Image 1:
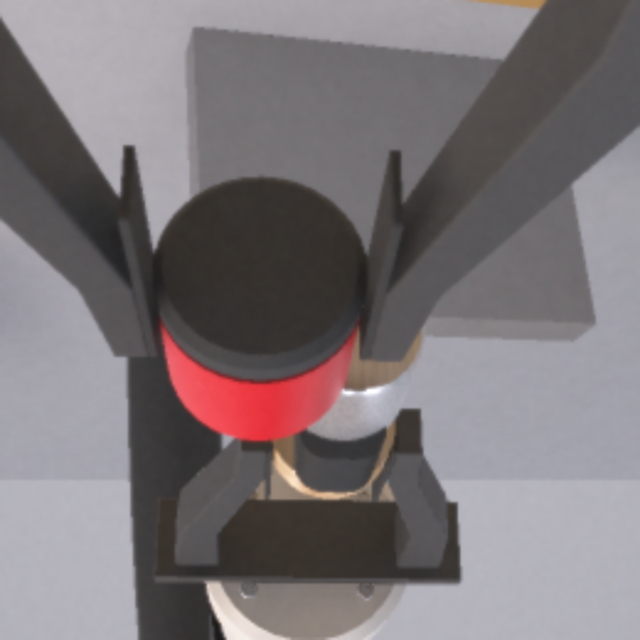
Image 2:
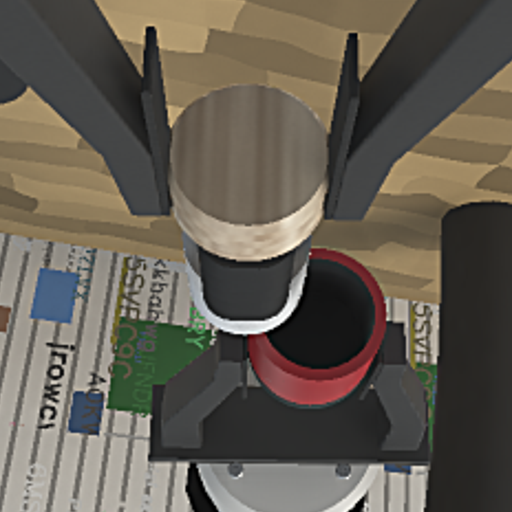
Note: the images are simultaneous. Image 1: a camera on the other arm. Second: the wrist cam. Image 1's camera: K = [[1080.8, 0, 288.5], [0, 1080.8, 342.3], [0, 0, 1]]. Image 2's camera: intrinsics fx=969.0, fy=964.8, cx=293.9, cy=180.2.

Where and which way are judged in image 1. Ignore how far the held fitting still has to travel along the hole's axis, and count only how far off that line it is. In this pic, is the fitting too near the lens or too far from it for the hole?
Too far
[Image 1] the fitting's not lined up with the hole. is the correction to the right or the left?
to the left
